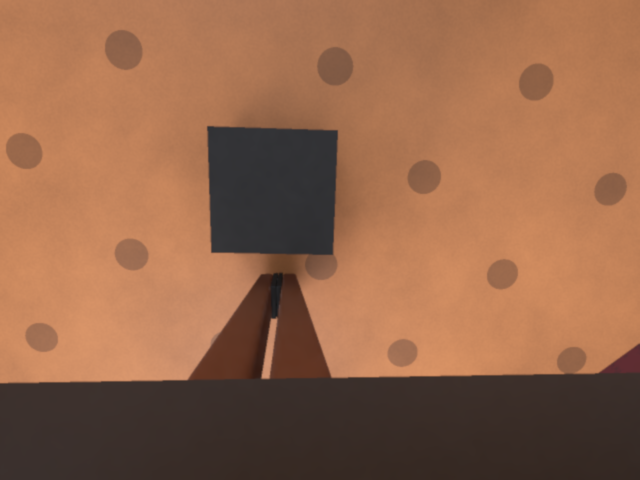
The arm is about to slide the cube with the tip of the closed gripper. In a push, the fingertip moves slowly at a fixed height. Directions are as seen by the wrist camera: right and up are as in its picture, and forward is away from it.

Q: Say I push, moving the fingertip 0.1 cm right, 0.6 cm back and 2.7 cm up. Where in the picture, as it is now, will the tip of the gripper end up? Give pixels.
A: (278, 217)

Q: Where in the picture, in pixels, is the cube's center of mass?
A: (276, 186)

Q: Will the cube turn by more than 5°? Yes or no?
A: No
